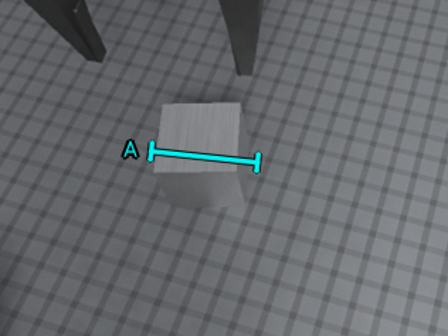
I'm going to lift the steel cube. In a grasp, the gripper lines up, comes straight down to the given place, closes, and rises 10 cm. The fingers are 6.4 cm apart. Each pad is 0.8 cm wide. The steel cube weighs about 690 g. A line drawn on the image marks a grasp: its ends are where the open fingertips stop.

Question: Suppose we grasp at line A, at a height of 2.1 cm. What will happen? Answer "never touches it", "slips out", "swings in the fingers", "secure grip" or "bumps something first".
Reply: secure grip
